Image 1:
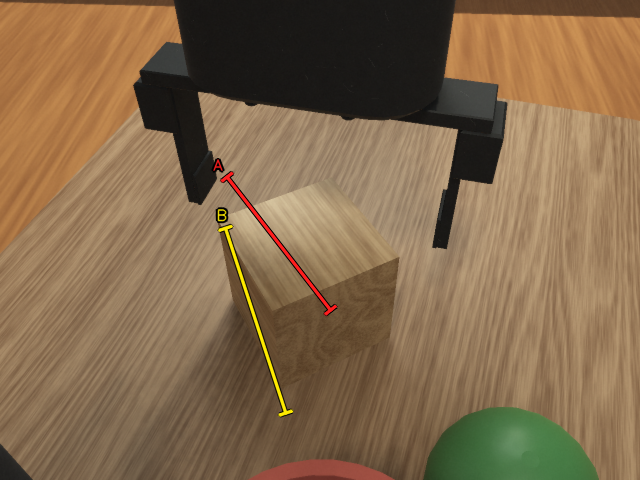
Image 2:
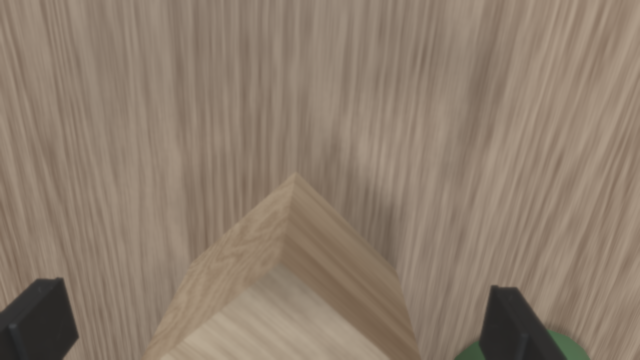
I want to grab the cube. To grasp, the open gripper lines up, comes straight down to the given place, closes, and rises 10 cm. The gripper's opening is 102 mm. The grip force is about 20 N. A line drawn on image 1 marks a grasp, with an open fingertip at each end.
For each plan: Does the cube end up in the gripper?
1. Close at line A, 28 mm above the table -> No.
